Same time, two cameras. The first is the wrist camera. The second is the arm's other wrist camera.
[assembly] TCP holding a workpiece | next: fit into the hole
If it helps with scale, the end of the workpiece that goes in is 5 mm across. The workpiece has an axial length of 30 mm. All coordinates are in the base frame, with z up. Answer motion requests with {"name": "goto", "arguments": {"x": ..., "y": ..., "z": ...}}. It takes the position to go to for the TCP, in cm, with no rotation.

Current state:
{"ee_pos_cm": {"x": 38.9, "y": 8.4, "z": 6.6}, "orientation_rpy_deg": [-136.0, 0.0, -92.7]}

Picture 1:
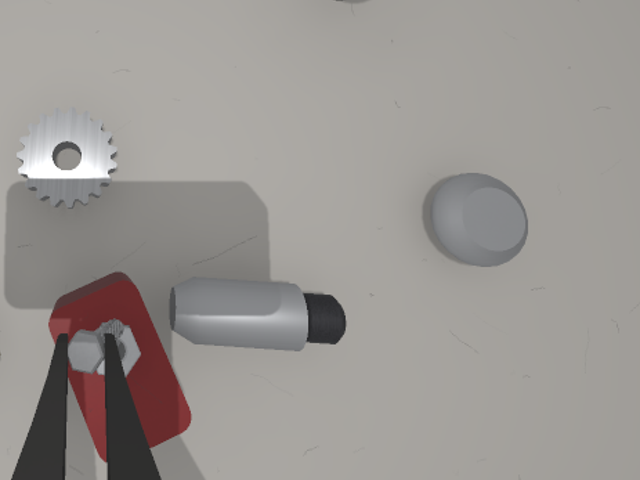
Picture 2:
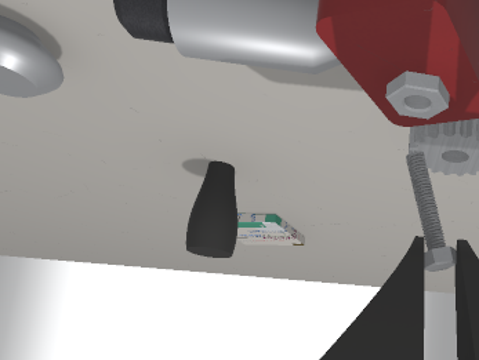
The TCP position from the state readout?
{"x": 38.9, "y": 8.4, "z": 6.6}
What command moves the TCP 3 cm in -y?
{"name": "goto", "arguments": {"x": 38.9, "y": 5.4, "z": 6.6}}
